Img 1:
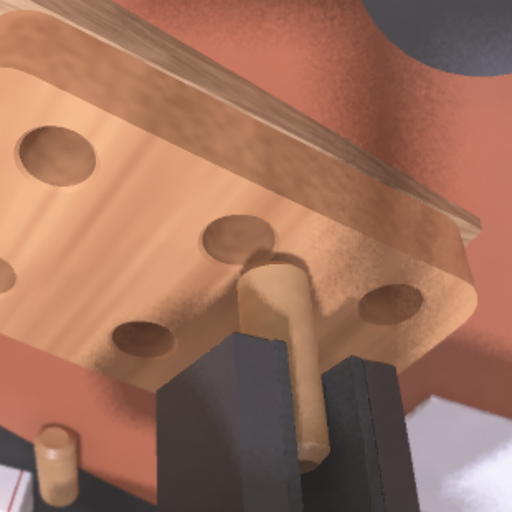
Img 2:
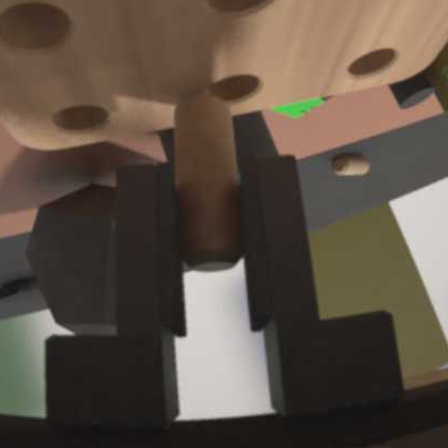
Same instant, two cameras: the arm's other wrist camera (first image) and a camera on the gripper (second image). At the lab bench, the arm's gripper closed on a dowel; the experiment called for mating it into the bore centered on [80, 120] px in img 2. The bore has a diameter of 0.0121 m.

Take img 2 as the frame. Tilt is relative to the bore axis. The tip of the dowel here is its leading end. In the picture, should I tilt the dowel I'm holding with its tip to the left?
Yes
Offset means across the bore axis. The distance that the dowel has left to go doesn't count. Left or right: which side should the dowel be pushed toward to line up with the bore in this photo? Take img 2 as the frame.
left
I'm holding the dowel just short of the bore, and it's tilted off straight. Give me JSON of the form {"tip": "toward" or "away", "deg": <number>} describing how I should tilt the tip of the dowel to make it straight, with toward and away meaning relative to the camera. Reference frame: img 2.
{"tip": "toward", "deg": 5.3}
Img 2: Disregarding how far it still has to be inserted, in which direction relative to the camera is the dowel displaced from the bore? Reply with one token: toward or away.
toward
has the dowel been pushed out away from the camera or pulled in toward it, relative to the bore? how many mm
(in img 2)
pulled in toward the camera, 2.6 mm
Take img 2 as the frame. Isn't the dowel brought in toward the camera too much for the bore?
Yes
